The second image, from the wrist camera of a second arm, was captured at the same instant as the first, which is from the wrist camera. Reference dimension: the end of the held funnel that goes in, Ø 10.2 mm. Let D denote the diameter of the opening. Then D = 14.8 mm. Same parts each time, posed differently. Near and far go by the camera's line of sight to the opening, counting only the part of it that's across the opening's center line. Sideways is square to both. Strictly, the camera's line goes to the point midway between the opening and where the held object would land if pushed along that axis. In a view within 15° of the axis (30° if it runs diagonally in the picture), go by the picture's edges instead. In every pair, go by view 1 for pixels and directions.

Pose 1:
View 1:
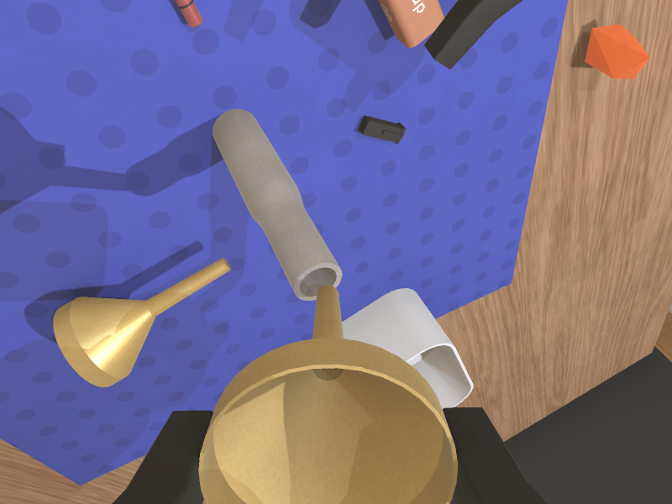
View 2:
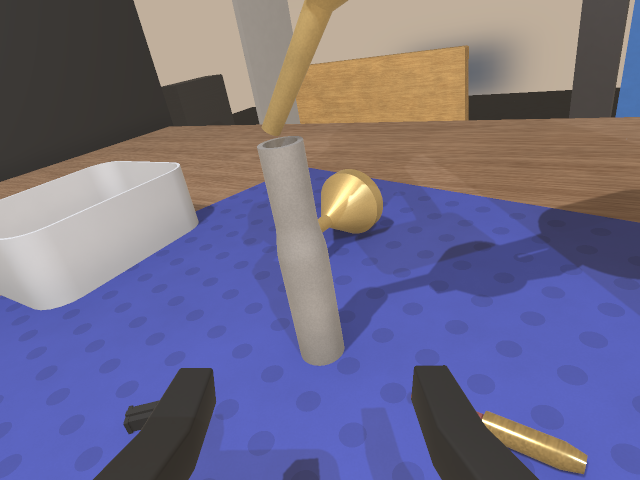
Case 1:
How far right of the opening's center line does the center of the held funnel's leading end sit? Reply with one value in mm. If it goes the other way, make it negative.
0.7
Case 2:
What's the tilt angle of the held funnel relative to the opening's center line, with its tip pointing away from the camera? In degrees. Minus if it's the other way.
33
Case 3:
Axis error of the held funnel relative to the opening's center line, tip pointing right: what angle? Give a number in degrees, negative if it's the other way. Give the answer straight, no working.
11
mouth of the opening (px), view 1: (318, 282)
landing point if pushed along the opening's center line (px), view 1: (322, 285)

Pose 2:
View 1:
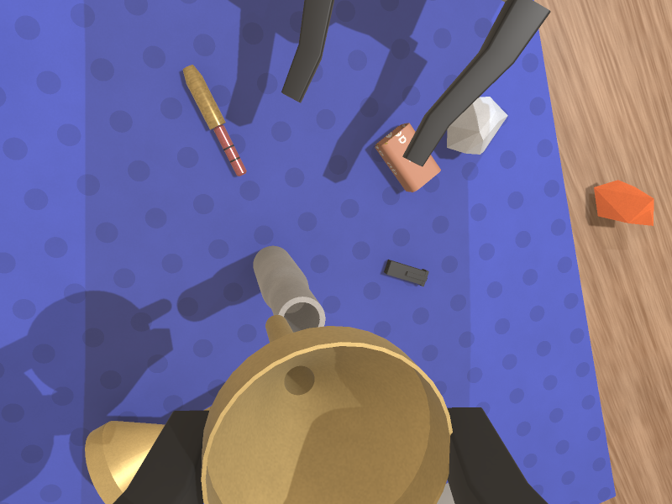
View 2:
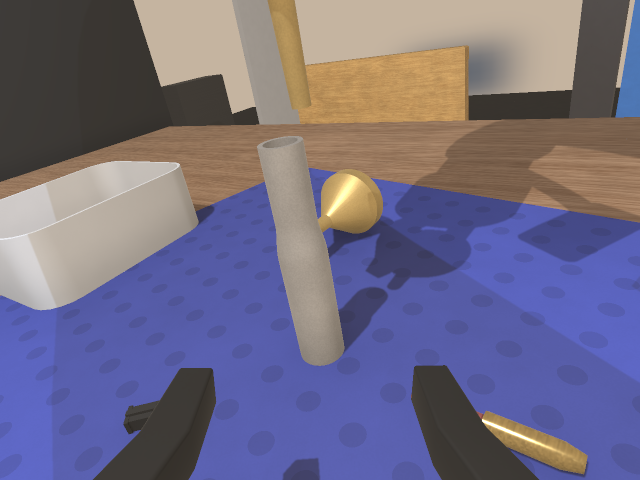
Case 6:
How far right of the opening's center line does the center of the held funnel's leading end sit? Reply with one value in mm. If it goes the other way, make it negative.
-9.6
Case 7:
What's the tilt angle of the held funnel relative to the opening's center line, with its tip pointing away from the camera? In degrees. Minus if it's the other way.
-1
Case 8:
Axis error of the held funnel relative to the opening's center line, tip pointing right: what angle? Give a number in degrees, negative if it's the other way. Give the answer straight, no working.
-1
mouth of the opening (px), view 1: (301, 320)
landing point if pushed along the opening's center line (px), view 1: (273, 315)
